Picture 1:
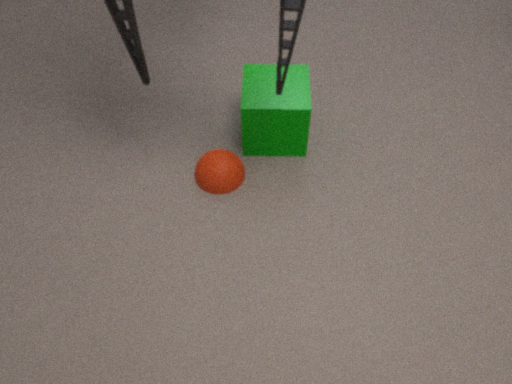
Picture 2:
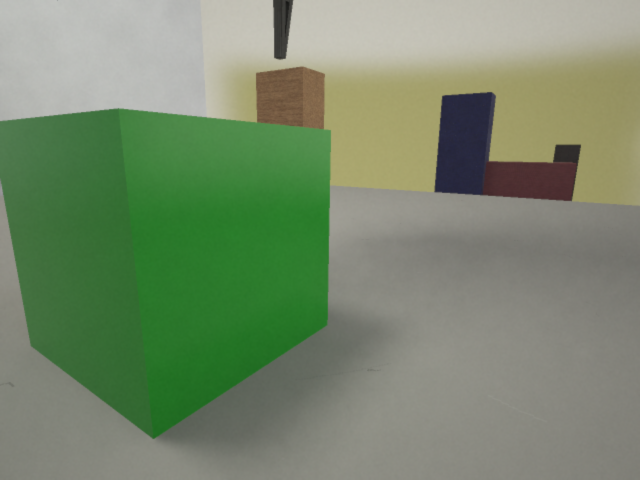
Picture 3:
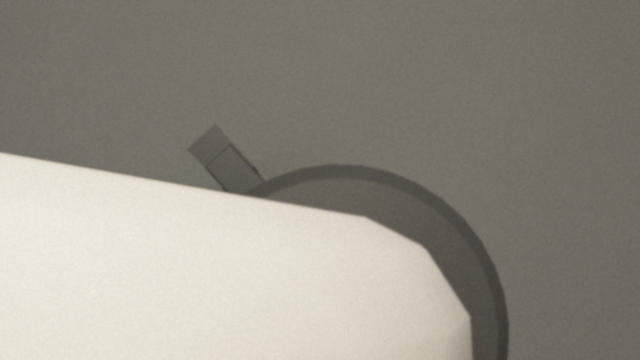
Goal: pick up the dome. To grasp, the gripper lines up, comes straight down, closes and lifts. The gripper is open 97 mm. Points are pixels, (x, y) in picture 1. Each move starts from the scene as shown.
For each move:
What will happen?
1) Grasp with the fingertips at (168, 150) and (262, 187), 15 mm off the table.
It slips out of the fingers as they lift.
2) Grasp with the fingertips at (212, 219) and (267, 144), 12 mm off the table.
A finger hits the plastic cube on the way in.
